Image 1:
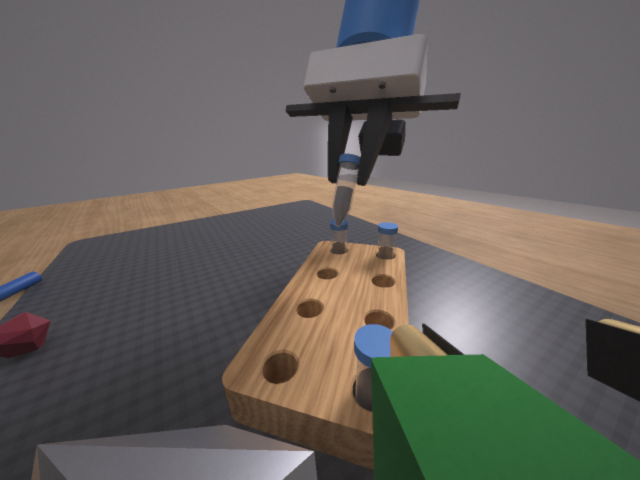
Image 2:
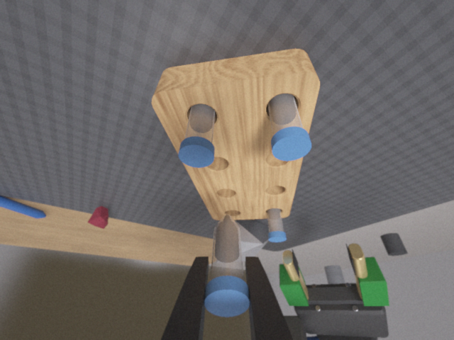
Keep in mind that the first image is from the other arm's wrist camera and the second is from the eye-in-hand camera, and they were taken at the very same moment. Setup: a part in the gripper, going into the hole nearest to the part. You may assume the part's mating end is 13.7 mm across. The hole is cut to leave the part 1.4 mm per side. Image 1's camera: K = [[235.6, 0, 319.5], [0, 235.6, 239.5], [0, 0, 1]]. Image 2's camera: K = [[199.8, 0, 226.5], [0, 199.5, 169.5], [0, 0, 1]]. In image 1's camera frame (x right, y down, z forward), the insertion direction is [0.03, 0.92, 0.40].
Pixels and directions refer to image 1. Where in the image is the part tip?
(337, 226)

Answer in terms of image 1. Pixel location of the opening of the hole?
(327, 273)

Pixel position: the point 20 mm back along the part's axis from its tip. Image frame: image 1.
(343, 198)

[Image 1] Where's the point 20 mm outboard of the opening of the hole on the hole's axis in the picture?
(326, 250)

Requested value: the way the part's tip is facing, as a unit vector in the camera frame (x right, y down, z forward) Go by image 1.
[-0.19, 0.98, -0.03]

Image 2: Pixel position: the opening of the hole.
(217, 165)

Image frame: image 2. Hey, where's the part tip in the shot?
(227, 215)

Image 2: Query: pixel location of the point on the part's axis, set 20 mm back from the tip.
(227, 241)

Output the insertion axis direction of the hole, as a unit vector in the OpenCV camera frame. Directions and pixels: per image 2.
[0.02, -0.81, 0.59]

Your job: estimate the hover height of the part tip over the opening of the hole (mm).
39.3

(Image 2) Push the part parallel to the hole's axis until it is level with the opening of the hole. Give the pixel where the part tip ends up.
(228, 163)

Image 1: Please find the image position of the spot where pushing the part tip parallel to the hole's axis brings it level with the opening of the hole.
(337, 273)

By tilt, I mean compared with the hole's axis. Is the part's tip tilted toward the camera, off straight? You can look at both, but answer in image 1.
Yes.

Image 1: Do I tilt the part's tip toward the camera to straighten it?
No.

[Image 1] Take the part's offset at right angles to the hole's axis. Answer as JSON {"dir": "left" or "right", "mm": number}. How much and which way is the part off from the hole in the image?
{"dir": "right", "mm": 8.2}

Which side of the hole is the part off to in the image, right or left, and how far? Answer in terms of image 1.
Right, 8.2 mm

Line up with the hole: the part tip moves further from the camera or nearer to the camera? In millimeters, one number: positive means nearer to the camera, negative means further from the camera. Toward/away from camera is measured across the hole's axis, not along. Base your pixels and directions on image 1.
-0.7
